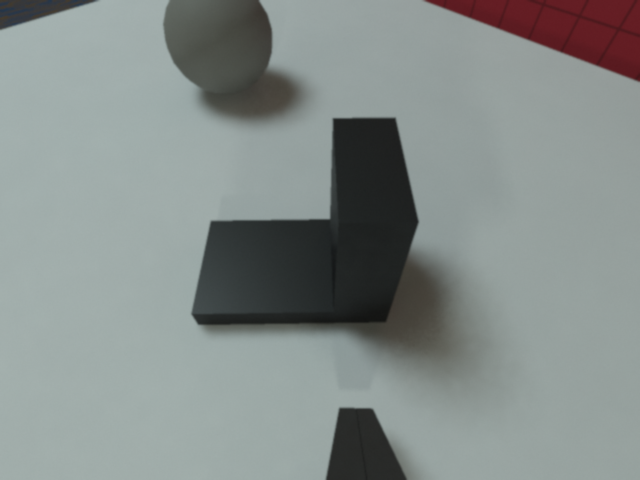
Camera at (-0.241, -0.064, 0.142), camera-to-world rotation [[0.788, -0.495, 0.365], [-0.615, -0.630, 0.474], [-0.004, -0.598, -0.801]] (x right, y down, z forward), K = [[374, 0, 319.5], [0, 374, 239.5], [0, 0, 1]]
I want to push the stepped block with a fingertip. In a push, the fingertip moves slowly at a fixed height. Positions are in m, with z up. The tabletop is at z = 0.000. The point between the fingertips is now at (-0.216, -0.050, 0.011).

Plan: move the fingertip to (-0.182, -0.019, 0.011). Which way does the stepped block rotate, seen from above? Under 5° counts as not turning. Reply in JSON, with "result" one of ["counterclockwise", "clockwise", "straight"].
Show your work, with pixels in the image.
The push goes from (355, 420) to (369, 293).
In the image, it goes mostly up.
The center of mass is at (331, 241). Projected to the push's height, it's at (331, 259).
The push's line passes right of the center of mass.
Pushing up, right of the center of mass, turns it counterclockwise.
Answer: {"result": "counterclockwise"}
